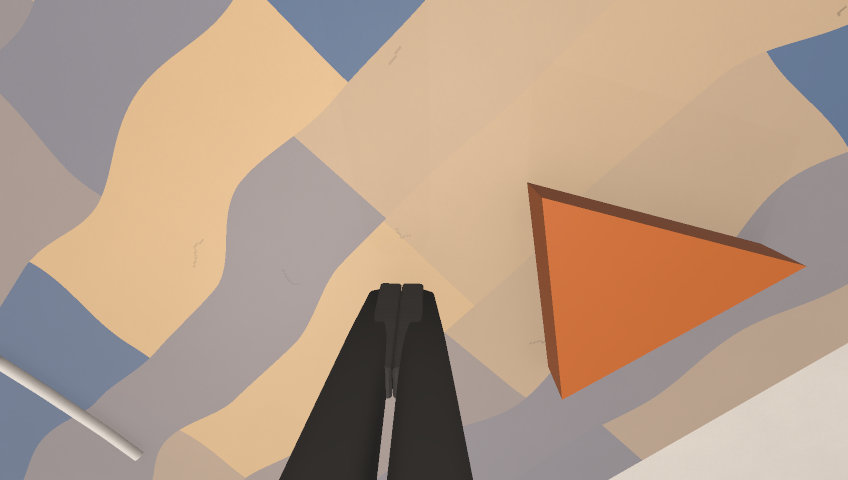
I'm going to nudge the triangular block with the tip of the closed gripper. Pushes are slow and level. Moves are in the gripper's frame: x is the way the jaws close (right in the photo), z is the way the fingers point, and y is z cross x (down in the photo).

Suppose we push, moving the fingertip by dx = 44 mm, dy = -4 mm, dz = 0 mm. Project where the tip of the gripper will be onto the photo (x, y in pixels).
(575, 284)

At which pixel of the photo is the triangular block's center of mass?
(621, 283)

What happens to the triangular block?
It slides along with almost no turn.

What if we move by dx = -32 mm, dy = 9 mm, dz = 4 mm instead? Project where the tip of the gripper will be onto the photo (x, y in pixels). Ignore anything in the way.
(288, 313)

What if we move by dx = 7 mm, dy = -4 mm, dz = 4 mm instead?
(428, 273)
